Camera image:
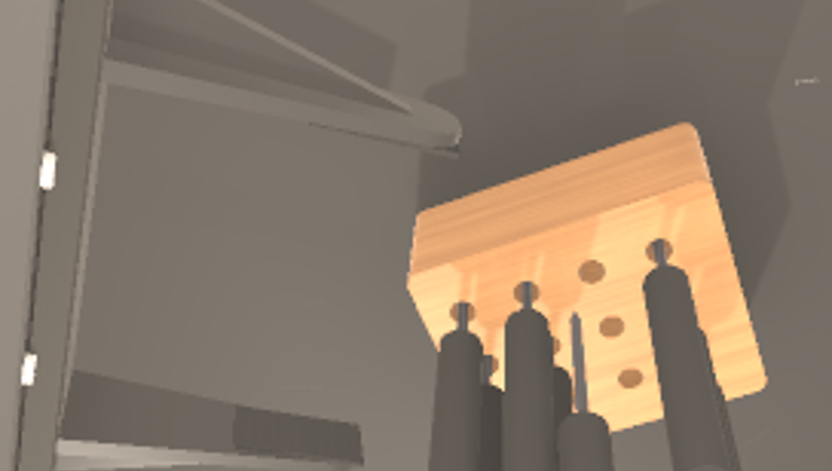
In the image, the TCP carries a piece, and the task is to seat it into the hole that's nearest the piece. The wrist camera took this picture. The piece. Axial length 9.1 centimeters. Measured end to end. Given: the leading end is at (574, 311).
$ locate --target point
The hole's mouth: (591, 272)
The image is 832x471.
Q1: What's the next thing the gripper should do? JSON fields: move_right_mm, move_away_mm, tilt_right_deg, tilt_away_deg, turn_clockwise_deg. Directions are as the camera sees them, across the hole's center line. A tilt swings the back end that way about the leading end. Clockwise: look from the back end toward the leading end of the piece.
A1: {"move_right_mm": 3.7, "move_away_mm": -1.5, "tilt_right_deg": 0, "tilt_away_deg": 0, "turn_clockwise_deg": 0}

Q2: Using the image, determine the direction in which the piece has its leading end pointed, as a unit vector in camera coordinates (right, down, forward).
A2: [0.02, -0.64, 0.77]

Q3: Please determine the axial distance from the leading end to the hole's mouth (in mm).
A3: 10 mm

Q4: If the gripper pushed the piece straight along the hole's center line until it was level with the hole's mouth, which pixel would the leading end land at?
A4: (572, 281)

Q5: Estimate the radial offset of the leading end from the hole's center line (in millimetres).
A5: 4 mm
